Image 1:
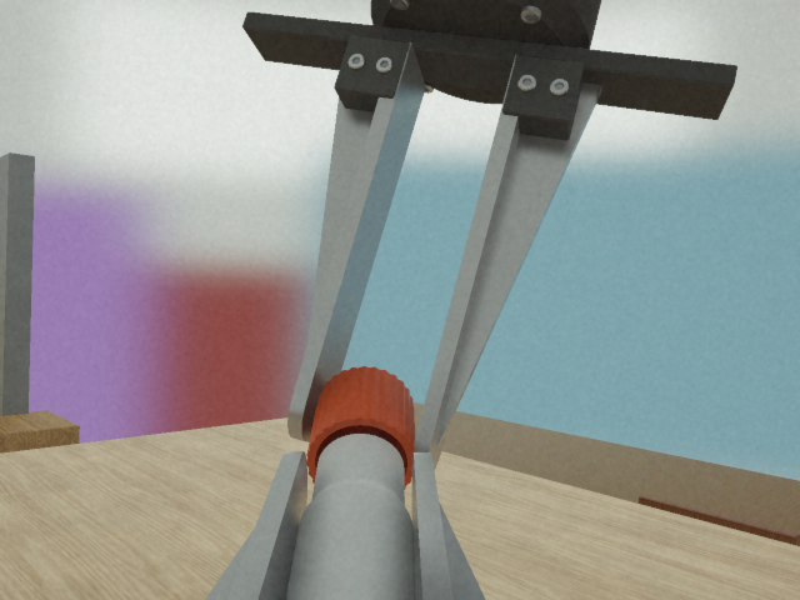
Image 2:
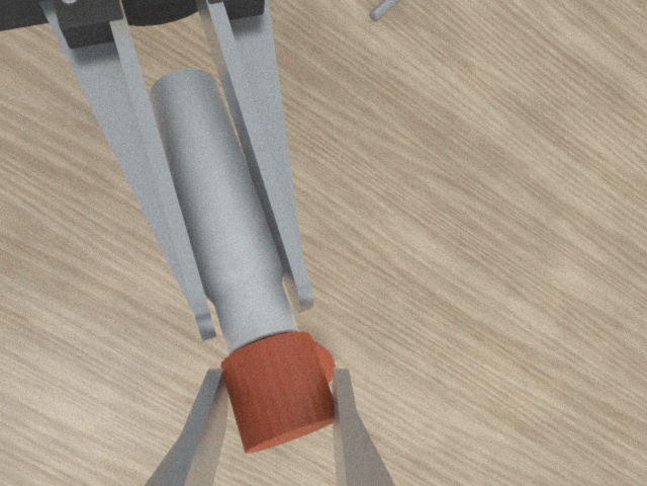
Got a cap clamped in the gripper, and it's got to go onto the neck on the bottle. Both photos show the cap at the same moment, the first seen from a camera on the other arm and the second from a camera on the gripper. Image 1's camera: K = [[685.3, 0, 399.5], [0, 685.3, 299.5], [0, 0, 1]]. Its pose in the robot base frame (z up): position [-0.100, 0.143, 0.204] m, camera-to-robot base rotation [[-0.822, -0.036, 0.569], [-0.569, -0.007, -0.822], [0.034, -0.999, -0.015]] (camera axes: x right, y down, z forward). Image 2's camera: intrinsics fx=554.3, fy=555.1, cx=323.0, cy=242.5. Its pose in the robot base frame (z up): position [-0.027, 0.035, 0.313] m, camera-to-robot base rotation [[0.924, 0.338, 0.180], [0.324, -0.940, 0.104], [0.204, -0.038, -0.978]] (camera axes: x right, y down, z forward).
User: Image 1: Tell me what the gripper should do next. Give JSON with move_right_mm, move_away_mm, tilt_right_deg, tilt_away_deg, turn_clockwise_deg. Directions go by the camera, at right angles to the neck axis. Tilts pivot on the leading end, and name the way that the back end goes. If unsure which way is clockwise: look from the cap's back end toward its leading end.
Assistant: {"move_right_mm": 0.0, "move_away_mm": 0.3, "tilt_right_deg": 0, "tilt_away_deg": 0, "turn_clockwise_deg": 0}

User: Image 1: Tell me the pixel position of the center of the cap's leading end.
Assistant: (361, 463)

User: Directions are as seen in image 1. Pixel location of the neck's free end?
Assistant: (360, 468)

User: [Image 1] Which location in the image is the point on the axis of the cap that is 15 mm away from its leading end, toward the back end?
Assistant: (364, 425)

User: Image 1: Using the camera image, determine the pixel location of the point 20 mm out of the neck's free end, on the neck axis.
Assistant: (364, 417)

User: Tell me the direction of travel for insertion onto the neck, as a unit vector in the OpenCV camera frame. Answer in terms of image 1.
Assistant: [0.01, 0.42, -0.91]

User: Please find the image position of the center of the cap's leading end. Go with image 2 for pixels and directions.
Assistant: (266, 350)

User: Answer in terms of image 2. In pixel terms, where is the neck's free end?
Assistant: (265, 346)

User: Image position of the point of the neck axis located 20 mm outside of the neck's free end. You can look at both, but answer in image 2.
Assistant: (288, 419)

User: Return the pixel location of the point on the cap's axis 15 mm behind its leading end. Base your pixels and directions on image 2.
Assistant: (283, 405)

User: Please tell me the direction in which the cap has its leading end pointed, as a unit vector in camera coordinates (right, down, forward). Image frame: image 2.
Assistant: [-0.34, -0.86, 0.37]

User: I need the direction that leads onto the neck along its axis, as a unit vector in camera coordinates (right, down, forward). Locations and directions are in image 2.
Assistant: [-0.34, -0.86, 0.38]

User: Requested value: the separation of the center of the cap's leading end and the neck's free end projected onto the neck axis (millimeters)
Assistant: 1.3 mm

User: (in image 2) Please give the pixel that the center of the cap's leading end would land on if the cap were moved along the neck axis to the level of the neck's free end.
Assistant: (265, 346)

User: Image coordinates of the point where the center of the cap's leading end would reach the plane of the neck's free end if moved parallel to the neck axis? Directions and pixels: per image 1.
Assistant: (361, 467)

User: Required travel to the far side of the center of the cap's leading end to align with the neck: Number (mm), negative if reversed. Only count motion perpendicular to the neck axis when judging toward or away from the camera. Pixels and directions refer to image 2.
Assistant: 0.3

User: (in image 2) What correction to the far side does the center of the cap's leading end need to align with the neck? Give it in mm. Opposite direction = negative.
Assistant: 0.3

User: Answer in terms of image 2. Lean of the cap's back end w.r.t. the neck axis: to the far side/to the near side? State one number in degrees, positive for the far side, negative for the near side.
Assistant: 0
